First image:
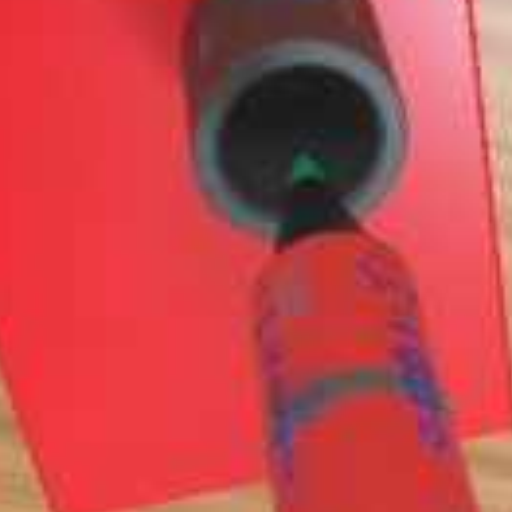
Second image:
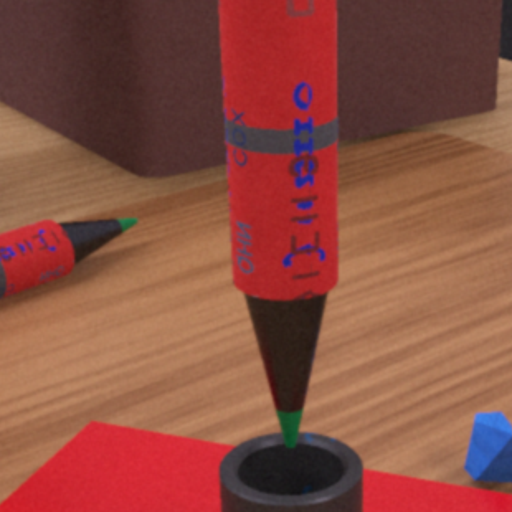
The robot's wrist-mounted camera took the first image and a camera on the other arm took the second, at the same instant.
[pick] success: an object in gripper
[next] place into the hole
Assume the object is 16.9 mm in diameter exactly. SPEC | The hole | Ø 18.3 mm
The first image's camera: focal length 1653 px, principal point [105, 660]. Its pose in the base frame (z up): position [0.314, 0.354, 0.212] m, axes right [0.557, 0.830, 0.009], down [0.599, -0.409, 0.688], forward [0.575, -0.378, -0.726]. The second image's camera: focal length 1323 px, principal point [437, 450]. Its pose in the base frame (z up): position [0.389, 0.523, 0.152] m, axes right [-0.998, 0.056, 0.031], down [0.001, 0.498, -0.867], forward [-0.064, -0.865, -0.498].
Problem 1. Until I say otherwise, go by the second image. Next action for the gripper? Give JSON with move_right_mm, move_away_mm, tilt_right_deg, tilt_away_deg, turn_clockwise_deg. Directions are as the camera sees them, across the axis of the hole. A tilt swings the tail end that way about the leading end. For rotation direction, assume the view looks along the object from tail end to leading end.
{"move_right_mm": 0.0, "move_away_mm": 0.0, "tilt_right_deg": 0, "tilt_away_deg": 0, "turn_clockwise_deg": 0}
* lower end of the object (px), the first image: [302, 163]
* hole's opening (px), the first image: [299, 146]
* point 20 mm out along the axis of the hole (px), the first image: [317, 234]
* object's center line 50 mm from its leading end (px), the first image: [355, 421]
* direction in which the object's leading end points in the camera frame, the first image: [-0.01, -0.69, 0.73]
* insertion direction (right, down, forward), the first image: [-0.01, -0.69, 0.73]
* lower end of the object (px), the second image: [290, 445]
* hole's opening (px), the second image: [291, 465]
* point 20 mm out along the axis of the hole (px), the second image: [288, 361]
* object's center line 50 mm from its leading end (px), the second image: [282, 161]
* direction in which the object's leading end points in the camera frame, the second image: [-0.03, 0.87, 0.50]
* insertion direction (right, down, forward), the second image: [-0.03, 0.87, 0.50]
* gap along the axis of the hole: 4 mm
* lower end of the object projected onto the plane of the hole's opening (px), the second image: [291, 465]
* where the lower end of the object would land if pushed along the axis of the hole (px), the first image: [299, 146]
